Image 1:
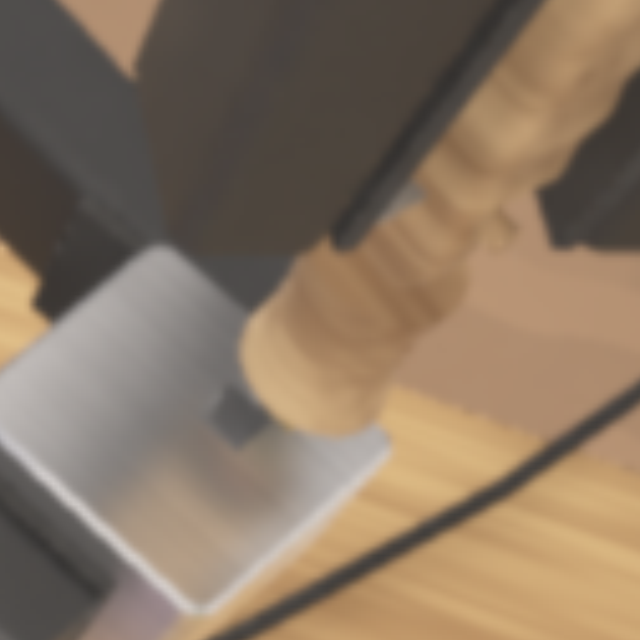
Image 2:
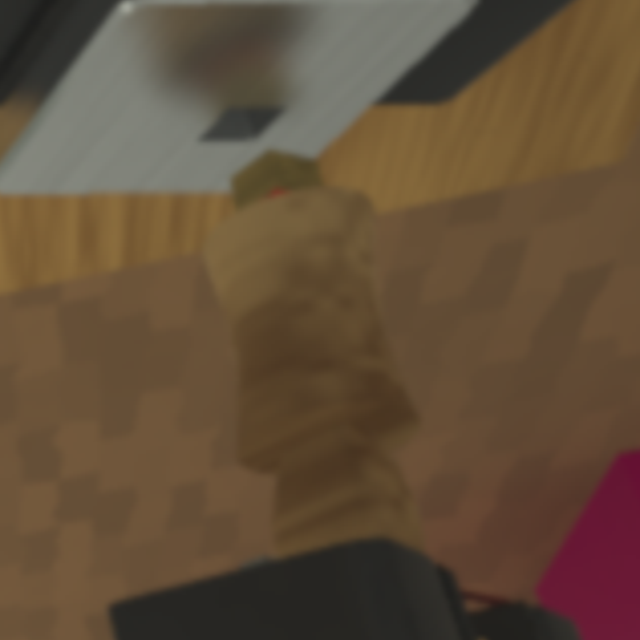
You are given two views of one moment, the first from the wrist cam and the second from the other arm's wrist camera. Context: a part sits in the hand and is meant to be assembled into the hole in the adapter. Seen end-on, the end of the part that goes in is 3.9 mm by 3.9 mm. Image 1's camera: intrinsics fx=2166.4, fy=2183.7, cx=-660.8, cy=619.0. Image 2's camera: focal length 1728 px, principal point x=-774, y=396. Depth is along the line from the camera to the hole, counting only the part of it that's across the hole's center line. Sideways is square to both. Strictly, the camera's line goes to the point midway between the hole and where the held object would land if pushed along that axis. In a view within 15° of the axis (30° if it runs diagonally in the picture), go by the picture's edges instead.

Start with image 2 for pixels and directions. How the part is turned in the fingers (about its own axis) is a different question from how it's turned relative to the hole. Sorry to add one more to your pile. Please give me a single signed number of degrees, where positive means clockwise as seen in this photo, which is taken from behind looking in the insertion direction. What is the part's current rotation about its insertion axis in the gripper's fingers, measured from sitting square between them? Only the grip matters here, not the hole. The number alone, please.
-26
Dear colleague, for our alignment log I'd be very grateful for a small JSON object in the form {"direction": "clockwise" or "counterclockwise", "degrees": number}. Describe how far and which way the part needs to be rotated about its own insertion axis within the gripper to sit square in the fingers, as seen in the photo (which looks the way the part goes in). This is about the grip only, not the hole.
{"direction": "clockwise", "degrees": 26}
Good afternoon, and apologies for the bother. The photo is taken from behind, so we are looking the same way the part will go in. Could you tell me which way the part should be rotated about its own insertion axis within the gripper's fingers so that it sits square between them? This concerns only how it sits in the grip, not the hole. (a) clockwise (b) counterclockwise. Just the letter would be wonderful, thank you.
a
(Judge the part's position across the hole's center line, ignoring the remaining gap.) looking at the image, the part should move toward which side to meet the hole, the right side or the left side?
the left side
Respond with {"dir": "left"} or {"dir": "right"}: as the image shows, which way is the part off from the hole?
{"dir": "right"}
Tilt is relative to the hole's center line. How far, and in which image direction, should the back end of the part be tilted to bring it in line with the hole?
4° to the right
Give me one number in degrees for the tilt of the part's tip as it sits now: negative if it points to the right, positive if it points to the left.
-4°
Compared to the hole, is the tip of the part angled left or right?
Right.
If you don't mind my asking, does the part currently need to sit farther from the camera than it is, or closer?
closer
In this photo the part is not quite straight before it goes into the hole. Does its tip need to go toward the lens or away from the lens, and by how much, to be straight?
Toward the lens, 5°
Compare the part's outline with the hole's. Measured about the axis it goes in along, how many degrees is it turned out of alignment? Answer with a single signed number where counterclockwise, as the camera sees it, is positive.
-13 degrees
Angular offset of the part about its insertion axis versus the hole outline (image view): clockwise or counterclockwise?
clockwise
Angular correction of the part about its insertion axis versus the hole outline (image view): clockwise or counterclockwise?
counterclockwise
